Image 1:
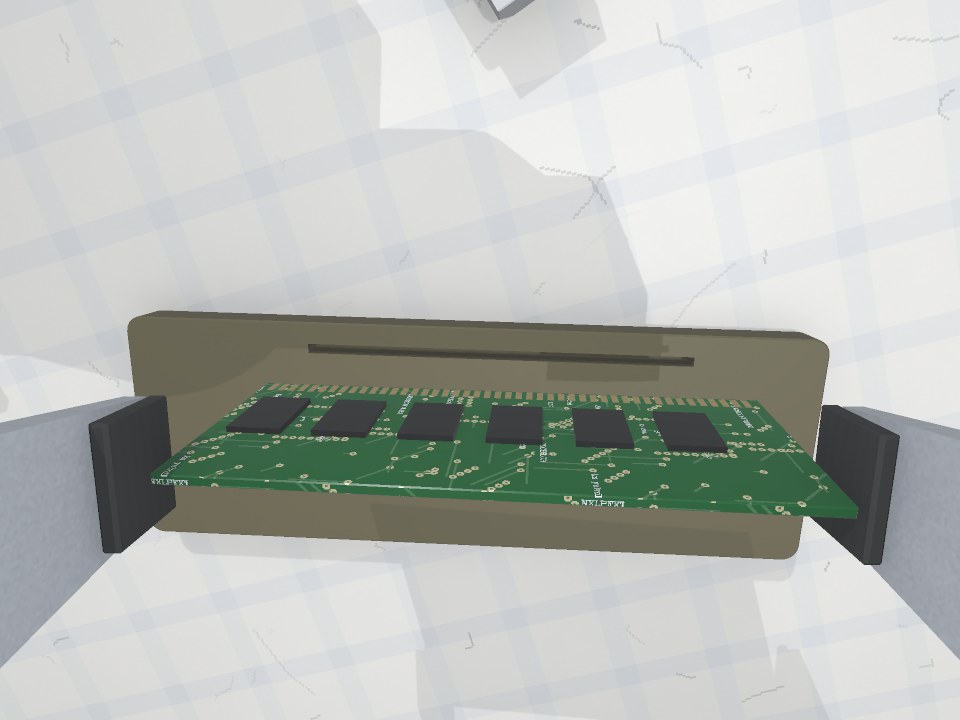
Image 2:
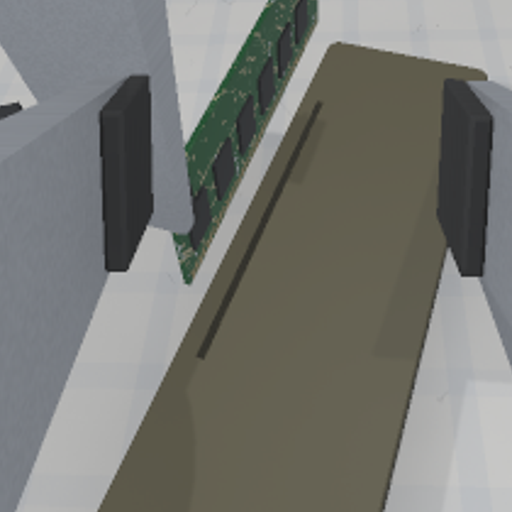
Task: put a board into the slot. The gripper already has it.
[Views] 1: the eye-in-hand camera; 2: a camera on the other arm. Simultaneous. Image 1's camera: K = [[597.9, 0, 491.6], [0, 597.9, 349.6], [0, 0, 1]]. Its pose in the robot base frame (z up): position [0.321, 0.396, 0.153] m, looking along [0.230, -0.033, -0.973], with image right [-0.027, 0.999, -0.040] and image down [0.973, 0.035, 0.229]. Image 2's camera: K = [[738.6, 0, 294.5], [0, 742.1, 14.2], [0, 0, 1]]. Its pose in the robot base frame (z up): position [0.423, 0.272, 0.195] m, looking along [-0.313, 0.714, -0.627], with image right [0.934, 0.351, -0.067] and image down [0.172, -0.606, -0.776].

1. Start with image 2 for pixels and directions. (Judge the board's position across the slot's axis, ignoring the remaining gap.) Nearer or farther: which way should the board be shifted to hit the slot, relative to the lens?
Nearer
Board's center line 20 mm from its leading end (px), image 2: (257, 83)
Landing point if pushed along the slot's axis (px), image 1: (507, 355)
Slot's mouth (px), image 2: (269, 210)
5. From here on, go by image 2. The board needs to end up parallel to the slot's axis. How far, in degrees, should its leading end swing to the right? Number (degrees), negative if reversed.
2
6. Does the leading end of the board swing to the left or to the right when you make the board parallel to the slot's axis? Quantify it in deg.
2° right
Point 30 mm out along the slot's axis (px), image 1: (494, 391)
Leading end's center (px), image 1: (505, 395)
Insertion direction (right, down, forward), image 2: [0.07, 0.78, 0.63]
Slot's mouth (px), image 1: (499, 355)
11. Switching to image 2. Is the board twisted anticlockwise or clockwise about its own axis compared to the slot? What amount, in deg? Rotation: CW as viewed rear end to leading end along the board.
1° anticlockwise
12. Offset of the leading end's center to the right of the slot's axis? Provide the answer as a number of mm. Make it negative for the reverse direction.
1.0
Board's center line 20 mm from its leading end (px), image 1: (498, 438)
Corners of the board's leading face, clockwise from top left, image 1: (280, 383), (743, 399), (742, 407), (281, 390)
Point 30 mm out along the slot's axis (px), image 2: (259, 144)
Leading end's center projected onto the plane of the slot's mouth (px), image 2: (271, 204)
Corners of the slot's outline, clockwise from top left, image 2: (315, 104), (322, 105), (206, 353), (198, 350)
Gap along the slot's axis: 32.4 mm
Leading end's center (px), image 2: (261, 132)
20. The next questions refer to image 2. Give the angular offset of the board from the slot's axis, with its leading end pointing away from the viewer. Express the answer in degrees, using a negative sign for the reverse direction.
3
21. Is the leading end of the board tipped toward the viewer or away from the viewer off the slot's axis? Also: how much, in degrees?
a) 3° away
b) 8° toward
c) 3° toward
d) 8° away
a
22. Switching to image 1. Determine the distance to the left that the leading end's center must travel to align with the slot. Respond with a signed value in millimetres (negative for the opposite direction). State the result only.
2.1
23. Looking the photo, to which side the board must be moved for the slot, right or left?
Left
